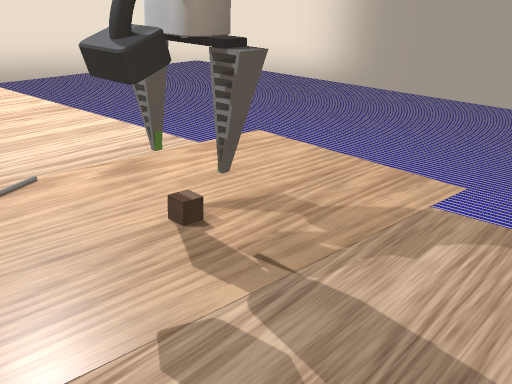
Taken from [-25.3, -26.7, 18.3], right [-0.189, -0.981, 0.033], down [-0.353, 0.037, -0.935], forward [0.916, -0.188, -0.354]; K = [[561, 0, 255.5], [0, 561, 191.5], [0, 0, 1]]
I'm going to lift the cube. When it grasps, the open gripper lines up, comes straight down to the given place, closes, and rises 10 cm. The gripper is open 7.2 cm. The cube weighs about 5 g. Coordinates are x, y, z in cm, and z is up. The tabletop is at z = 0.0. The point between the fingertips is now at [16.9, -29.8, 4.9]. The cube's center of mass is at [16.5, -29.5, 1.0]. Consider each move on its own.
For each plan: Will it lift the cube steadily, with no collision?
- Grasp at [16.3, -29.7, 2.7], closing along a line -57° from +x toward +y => No
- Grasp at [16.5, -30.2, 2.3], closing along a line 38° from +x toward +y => No
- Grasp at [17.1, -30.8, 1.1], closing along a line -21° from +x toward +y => No
